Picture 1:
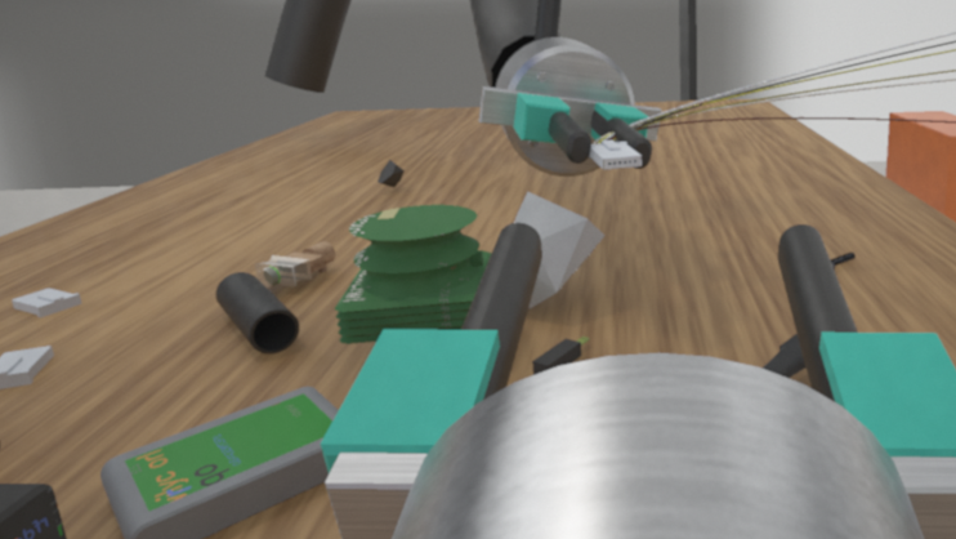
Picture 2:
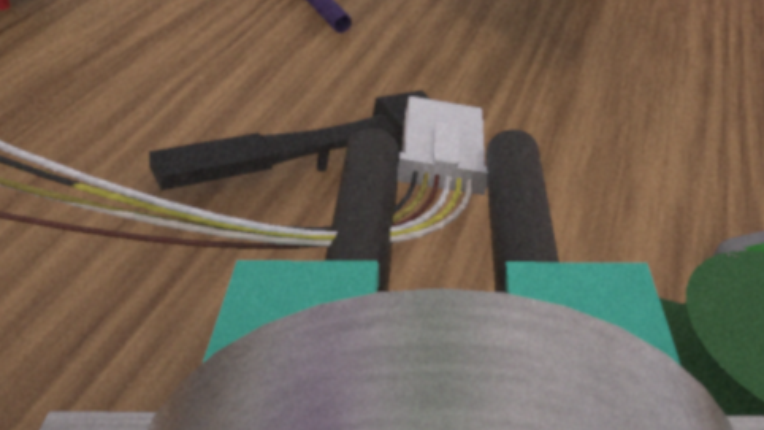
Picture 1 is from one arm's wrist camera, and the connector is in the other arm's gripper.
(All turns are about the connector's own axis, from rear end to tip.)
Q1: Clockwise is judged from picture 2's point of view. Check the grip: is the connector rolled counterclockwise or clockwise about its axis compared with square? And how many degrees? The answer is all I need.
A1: 10.5° clockwise
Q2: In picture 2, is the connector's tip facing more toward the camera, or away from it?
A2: Away
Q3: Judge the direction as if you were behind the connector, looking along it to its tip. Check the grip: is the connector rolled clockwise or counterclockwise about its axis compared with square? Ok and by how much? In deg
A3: 10.5° clockwise
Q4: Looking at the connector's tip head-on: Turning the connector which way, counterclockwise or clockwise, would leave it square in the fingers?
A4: Clockwise
